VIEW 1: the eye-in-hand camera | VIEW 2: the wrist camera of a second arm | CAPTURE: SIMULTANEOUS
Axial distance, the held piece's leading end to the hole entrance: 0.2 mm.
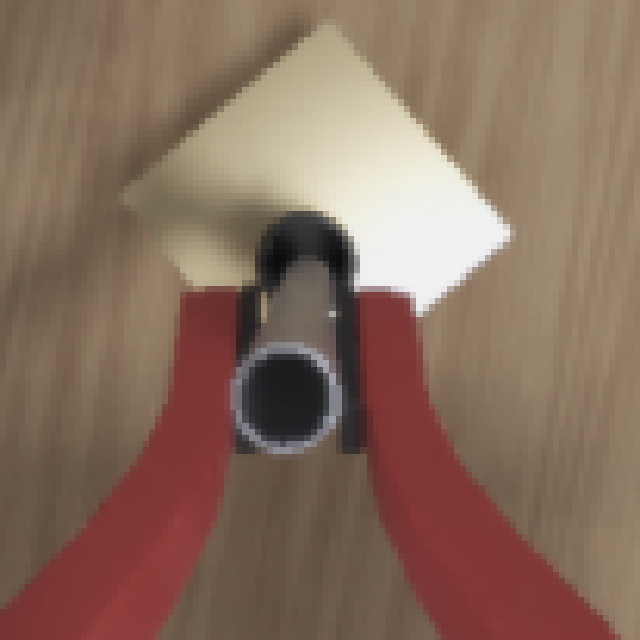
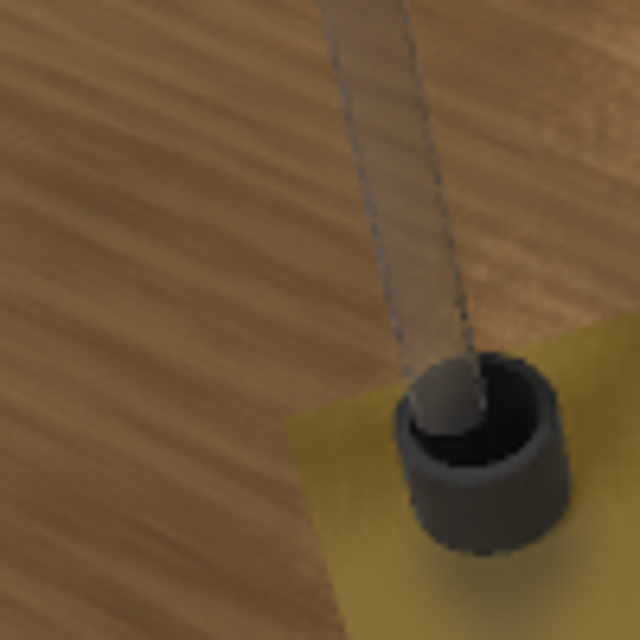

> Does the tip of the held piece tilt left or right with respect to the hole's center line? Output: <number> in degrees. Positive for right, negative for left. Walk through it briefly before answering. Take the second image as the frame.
Tip at (449, 406)
30 mm back along its center line: (398, 168)
If it were straight, that would be at (395, 173)
The difference has a component of 3.5 px right
At about 12.8 px/mm, that's 3.5 / 12.8 = 0.3 mm
Its tail end leans asin(0.3 / 30) = 1° that way, so its tip points left
Answer: -1
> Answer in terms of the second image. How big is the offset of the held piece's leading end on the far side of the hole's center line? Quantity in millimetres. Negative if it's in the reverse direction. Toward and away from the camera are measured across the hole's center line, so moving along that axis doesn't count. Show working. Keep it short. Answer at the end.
Tip at (449, 406), hole at (475, 414)
Gap along the axis ≈ 0.2 mm
Pushed straight in, it lands at (449, 408)
Its miss has a component of 11.7 px away from the camera
Scale that way ≈ 9.02 px/mm
Offset = 11.7 / 9.02 = 1.3 mm
Answer: 1.3
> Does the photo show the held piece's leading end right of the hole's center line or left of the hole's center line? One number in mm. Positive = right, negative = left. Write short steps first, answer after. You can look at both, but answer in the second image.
Tip at (449, 406), hole at (475, 414)
Gap along the axis ≈ 0.2 mm
Pushed straight in, it lands at (449, 408)
Its miss has a component of 23.8 px left
Scale that way ≈ 11.6 px/mm
Offset = 23.8 / 11.6 = 2.1 mm
Answer: -2.1
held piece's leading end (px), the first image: (308, 281)
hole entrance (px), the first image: (307, 263)
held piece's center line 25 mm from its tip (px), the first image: (305, 293)
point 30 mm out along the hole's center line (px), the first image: (308, 275)
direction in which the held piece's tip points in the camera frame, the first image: [0.02, 0.10, 1.00]
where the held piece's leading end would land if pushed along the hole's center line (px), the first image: (307, 281)
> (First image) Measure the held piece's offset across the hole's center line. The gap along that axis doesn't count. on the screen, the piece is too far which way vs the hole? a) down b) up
a
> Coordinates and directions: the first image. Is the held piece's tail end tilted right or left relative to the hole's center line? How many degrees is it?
1° left
